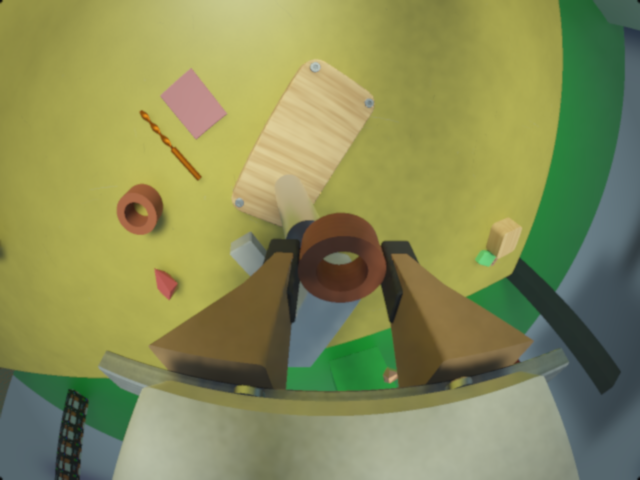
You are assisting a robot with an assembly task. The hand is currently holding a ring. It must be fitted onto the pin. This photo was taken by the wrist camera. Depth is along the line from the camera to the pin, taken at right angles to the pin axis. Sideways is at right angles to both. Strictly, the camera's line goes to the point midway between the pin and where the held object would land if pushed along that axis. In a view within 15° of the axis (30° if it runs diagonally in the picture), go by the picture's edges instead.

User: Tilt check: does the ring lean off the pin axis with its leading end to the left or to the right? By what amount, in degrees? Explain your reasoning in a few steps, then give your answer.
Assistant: Leading end at (340, 246)
10 mm back along its center line: (341, 264)
If it were straight, that would be at (349, 263)
The difference has a component of 7.4 px to the left
At about 3.07 px/mm, that's 7.4 / 3.07 = 2.4 mm
Its back end leans asin(2.4 / 10) = 14° that way, so its leading end points to the right
Answer: Right, 14°
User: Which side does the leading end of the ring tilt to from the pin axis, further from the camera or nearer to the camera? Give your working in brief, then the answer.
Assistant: Leading end at (340, 246)
10 mm back along its center line: (341, 264)
If it were straight, that would be at (349, 263)
The difference has a component of 2.4 px nearer to the camera
At about 2.19 px/mm, that's 2.4 / 2.19 = 1.1 mm
Its back end leans asin(1.1 / 10) = 6° that way, so its leading end points further from the camera
Answer: Further
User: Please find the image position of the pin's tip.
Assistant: (306, 238)
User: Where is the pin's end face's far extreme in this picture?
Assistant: (314, 252)
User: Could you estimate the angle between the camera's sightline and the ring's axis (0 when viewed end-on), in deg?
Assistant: 35°
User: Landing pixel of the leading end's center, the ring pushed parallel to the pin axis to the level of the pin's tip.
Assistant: (332, 233)
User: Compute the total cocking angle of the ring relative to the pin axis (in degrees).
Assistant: 15°
